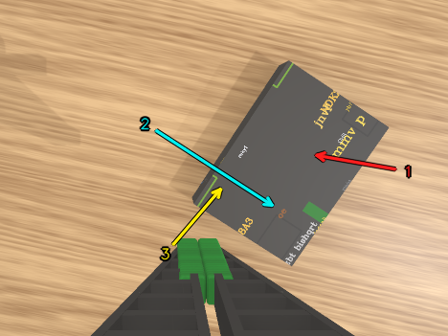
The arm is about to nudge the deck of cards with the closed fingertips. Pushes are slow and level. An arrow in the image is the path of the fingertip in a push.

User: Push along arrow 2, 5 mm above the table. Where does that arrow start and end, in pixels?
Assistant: From [156, 130] to [272, 205]

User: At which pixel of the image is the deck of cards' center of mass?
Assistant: [285, 164]

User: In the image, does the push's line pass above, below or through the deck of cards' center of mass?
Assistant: Below it

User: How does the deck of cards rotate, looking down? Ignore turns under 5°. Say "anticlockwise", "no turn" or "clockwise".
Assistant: anticlockwise
